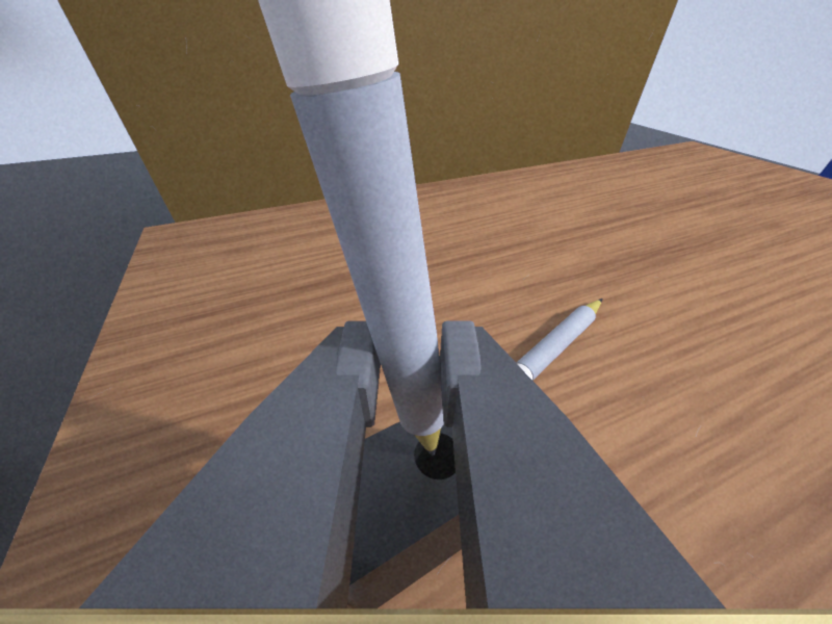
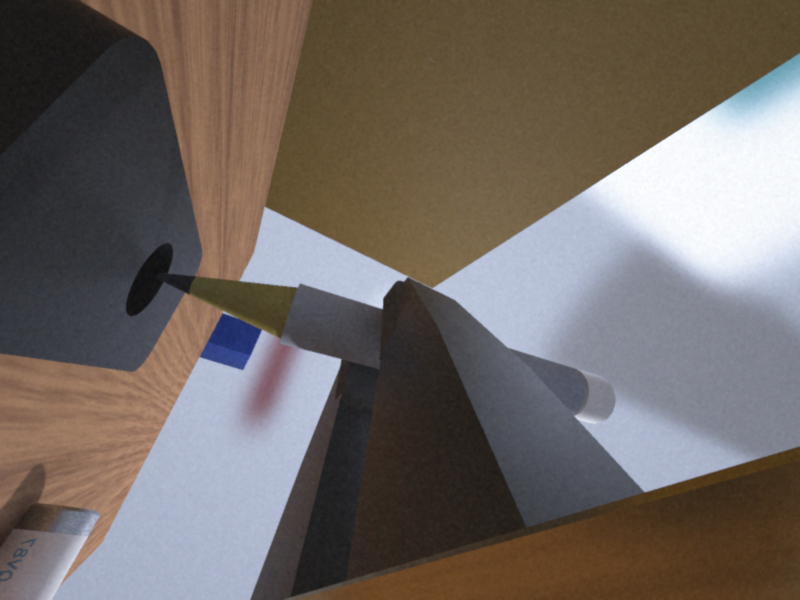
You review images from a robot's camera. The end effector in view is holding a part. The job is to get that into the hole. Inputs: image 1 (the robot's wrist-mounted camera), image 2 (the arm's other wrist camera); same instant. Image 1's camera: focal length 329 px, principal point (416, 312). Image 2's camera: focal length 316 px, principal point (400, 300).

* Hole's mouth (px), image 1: (437, 454)
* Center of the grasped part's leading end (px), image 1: (432, 453)
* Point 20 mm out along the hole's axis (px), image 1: (440, 424)
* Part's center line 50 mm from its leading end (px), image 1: (410, 359)
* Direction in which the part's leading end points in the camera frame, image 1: [0.14, 0.73, 0.67]
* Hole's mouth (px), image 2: (151, 279)
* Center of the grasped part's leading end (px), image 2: (159, 276)
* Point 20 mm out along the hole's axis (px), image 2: (251, 315)
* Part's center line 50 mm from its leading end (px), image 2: (389, 341)
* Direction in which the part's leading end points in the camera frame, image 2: [-0.92, -0.30, -0.26]
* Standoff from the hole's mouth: 1 mm
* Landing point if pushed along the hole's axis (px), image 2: (151, 273)
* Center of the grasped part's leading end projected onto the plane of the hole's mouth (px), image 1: (432, 455)

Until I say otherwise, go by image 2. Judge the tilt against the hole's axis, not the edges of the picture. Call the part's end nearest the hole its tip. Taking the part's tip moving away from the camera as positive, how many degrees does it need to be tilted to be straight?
-6°

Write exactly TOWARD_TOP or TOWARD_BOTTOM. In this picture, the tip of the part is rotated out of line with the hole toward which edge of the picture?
TOWARD_BOTTOM

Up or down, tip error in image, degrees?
Down 5°

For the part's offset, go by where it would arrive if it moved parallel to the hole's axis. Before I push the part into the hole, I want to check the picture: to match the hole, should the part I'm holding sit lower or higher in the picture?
lower

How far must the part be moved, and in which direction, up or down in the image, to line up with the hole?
1 mm down

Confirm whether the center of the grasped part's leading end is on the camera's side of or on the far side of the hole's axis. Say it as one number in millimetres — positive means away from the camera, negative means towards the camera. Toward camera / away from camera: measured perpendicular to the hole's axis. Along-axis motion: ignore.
-1

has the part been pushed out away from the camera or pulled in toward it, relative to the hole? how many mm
pulled in toward the camera, 1 mm

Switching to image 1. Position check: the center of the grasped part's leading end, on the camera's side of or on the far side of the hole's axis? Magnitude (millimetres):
0 mm

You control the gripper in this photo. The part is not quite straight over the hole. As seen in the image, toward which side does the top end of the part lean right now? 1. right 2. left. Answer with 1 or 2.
2

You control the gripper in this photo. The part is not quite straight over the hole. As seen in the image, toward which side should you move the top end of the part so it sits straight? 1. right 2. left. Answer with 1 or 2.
1
